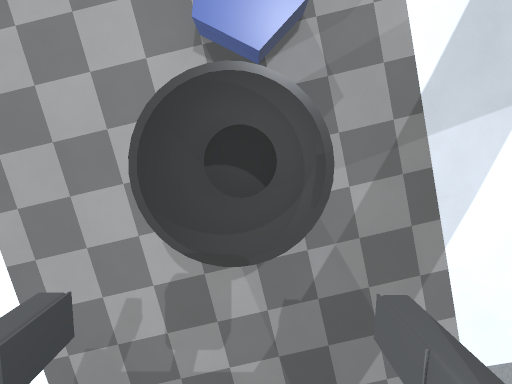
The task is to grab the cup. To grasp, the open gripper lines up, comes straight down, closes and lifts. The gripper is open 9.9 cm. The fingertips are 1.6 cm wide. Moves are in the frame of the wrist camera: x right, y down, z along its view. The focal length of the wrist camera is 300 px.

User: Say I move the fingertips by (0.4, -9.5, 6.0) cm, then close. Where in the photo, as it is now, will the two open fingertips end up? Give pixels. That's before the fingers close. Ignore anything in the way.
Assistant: (150, 88) and (337, 91)

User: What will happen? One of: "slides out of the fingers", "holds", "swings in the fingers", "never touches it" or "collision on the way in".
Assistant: slides out of the fingers

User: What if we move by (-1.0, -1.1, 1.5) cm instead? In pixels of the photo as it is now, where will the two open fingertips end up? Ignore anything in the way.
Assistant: (70, 269) and (333, 272)

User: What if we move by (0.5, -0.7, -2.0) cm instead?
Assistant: (46, 317) and (424, 320)

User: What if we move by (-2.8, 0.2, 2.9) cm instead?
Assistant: (49, 291) and (283, 293)

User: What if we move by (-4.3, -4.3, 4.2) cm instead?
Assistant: (36, 185) and (247, 188)

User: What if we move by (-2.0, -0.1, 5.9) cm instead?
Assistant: (103, 266) and (292, 267)

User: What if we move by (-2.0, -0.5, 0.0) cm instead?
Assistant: (10, 298) and (313, 300)

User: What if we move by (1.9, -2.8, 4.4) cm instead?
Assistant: (170, 216) and (377, 218)
